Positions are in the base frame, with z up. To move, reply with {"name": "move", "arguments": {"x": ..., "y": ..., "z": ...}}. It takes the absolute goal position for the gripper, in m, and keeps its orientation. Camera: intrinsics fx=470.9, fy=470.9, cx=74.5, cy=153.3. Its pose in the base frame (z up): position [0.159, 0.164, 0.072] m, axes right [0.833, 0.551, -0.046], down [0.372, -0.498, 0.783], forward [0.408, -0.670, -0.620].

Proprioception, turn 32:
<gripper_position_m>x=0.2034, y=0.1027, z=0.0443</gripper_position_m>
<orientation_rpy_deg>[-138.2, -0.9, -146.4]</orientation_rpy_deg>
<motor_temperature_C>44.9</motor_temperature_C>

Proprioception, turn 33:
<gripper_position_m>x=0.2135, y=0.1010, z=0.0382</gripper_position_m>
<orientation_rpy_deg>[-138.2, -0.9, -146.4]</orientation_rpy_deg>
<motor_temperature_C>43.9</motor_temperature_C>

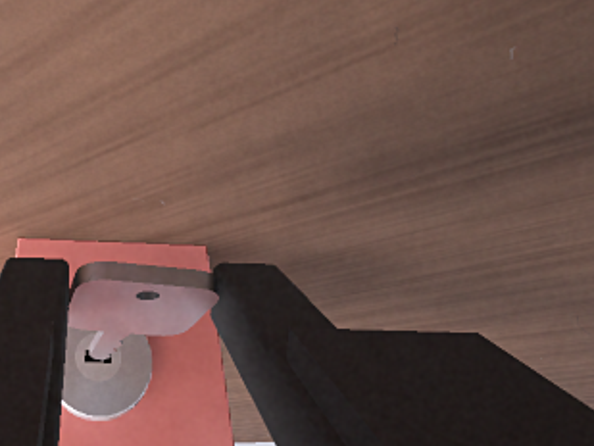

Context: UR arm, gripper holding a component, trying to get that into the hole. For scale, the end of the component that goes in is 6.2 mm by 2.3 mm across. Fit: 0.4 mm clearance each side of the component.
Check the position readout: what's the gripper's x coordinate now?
0.2135 m
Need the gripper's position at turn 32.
x=0.2034, y=0.1027, z=0.0443
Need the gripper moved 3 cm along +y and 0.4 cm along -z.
{"name": "move", "arguments": {"x": 0.2135, "y": 0.1310, "z": 0.0342}}
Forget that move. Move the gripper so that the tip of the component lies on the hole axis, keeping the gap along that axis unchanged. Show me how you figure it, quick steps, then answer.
Now at x=0.2135, y=0.1010, z=0.0382
Move by x=0.0000, y=0.0000, z=-0.0025
x: 0.2135 + 0.0000 = 0.2135
y: 0.1010 + 0.0000 = 0.1010
z: 0.0382 - 0.0025 = 0.0357
Answer: {"name": "move", "arguments": {"x": 0.2135, "y": 0.1010, "z": 0.0357}}
